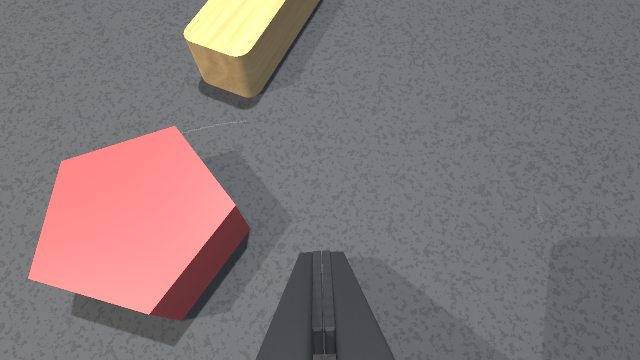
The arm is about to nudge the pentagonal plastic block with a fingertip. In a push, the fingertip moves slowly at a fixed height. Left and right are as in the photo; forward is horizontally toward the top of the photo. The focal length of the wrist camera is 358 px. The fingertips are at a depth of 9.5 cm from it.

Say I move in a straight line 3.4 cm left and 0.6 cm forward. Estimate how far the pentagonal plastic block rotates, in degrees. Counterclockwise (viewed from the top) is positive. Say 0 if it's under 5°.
0

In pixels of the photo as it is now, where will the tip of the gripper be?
(196, 237)
